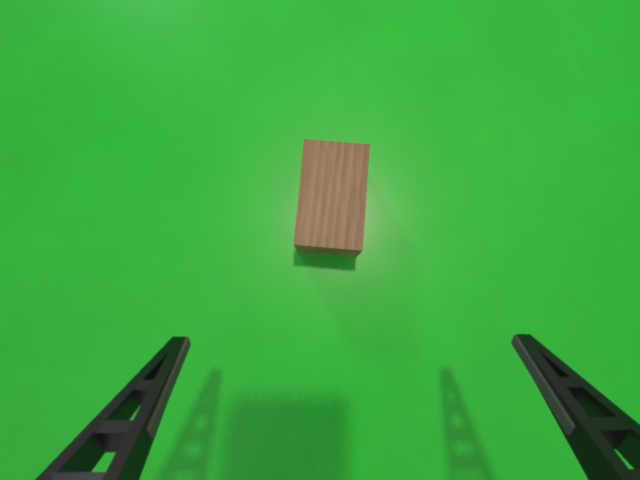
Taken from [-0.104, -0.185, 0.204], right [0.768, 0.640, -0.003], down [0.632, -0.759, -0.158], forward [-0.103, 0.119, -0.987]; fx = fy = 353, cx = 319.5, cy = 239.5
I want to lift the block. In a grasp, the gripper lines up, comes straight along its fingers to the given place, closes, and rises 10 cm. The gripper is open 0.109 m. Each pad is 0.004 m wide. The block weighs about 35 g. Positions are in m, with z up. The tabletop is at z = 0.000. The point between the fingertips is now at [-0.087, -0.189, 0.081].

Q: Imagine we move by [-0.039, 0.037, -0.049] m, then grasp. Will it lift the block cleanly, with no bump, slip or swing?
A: No.

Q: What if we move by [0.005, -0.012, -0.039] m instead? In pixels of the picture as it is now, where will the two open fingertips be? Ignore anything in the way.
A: [211, 357] and [458, 356]

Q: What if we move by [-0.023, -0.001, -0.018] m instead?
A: [163, 298] and [439, 296]

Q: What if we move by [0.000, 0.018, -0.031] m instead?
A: [244, 299] and [497, 297]

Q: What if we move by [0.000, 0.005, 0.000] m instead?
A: [200, 328] and [520, 326]

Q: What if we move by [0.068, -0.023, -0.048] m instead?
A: [305, 468] and [550, 466]

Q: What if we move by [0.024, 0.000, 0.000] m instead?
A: [241, 387] and [570, 385]

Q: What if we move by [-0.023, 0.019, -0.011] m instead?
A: [189, 258] and [474, 256]
